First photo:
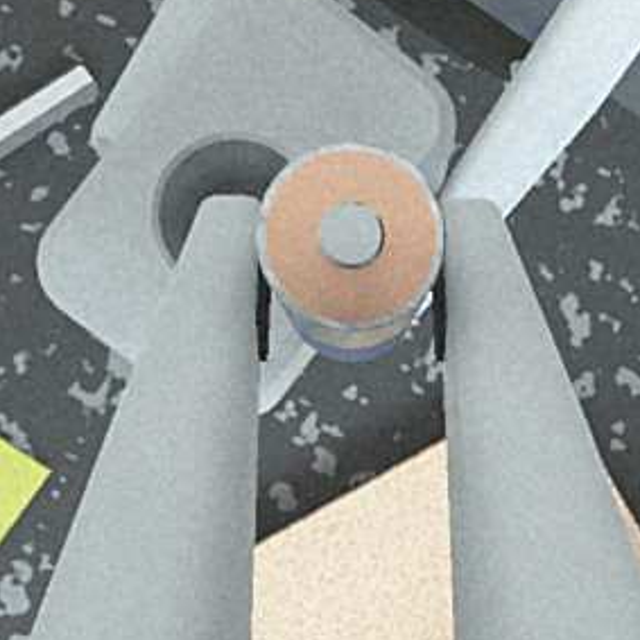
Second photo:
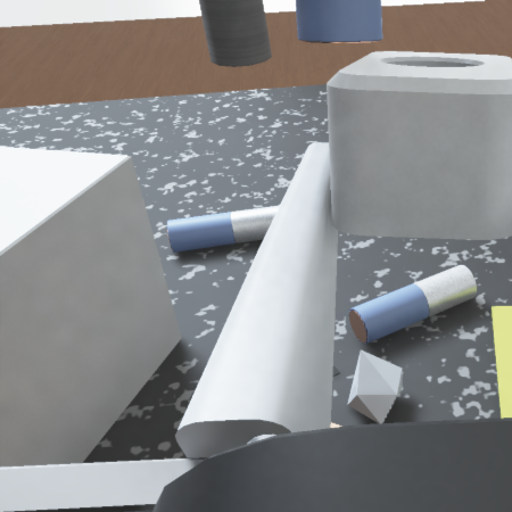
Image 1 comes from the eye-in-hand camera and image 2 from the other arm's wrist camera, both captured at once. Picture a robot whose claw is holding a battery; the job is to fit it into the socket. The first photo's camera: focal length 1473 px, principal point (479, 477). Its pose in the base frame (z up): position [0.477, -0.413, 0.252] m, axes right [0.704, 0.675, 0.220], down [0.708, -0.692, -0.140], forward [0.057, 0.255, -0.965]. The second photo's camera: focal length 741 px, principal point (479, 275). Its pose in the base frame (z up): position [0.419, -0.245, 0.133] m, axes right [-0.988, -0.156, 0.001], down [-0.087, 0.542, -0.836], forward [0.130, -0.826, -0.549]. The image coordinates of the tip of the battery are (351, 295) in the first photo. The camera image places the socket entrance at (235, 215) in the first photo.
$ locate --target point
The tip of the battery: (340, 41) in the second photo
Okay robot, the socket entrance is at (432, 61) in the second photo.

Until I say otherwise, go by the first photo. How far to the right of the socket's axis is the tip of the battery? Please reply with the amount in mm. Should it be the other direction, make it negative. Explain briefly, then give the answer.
Tip at (351, 295), socket at (235, 215)
Gap along the axis ≈ 2.9 mm
Pushed straight in, it lands at (352, 298)
Its miss has a component of 116.1 px to the right
Scale that way ≈ 9.11 px/mm
Offset = 116.1 / 9.11 = 12.7 mm
So: +12.7

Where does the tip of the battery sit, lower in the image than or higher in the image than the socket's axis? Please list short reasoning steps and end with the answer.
Tip at (351, 295), socket at (235, 215)
Gap along the axis ≈ 2.9 mm
Pushed straight in, it lands at (352, 298)
Its miss has a component of 82.4 px toward the bottom of the picture
Scale that way ≈ 9.06 px/mm
Offset = 82.4 / 9.06 = 9.1 mm
So: lower

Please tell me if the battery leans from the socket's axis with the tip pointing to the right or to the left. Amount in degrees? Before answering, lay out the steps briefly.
Tip at (351, 295)
50 mm back along its center line: (351, 236)
If it were straight, that would be at (342, 219)
The difference has a component of 8.7 px to the right
At about 13.38 px/mm, that's 8.7 / 13.38 = 0.7 mm
Its back end leans asin(0.7 / 50) = 1° that way, so its tip points to the left
So: 1° left

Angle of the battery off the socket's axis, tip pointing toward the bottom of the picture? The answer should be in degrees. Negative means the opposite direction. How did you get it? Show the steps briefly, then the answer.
Tip at (351, 295)
50 mm back along its center line: (351, 236)
If it were straight, that would be at (342, 219)
The difference has a component of 16.7 px toward the bottom of the picture
At about 13.35 px/mm, that's 16.7 / 13.35 = 1.3 mm
Its back end leans asin(1.3 / 50) = 1° that way, so its tip points toward the top of the picture
So: -1
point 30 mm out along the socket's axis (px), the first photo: (205, 158)
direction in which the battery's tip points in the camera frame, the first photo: [-0.09, -0.03, 1.00]
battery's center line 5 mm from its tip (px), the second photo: (339, 10)
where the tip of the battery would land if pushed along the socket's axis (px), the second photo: (341, 58)
